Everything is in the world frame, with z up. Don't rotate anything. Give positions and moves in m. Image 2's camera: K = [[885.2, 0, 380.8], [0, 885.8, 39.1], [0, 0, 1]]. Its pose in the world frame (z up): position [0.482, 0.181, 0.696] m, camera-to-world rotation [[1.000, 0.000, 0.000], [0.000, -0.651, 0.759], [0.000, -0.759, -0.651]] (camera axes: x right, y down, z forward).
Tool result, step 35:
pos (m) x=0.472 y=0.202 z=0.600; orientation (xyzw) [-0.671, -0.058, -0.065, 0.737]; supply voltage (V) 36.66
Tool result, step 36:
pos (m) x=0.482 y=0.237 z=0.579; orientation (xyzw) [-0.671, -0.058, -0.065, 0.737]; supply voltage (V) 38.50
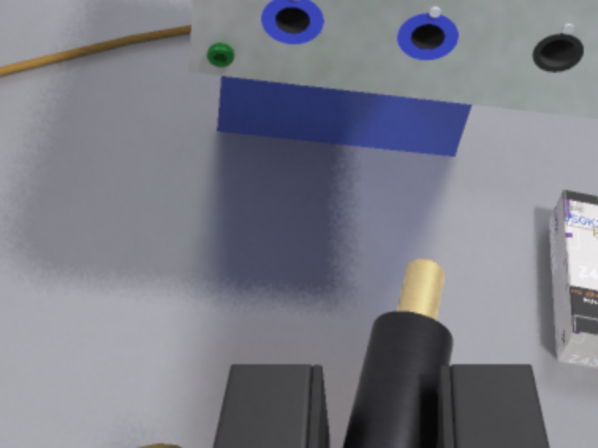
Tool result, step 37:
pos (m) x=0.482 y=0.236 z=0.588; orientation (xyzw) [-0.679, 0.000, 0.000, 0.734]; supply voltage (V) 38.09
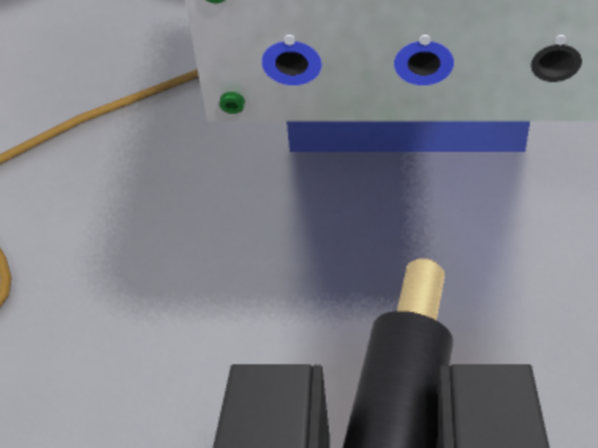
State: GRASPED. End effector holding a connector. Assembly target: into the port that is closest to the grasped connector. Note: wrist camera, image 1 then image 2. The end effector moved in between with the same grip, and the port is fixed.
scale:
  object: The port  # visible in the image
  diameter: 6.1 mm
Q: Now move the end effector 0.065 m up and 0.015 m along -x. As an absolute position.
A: x=0.467 y=0.236 z=0.653
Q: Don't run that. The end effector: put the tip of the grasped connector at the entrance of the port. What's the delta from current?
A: x=0.001 y=0.045 z=-0.002
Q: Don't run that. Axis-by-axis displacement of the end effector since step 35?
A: x=0.010 y=0.034 z=-0.012
